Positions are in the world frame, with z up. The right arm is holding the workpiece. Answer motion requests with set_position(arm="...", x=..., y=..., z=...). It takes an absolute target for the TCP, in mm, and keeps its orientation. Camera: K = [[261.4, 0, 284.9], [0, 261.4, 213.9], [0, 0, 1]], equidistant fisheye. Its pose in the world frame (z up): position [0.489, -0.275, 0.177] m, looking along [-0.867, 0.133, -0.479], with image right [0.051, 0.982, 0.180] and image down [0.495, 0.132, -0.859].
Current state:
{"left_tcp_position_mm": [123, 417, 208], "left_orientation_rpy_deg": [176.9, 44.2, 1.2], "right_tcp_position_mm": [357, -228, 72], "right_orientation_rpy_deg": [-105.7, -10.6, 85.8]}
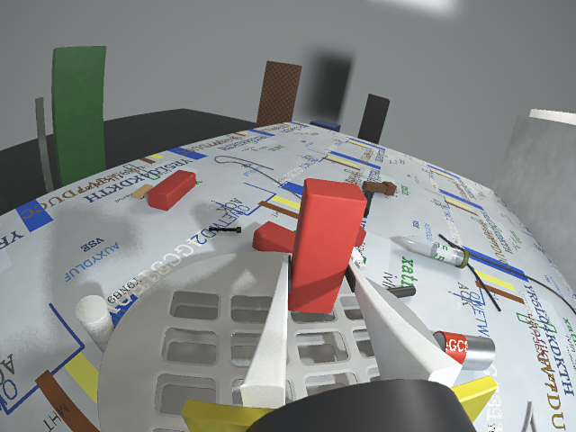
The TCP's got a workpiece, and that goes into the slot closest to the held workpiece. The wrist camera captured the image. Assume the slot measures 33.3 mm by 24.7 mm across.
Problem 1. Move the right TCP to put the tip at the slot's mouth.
set_position(arm="right", x=357, y=-223, z=63)
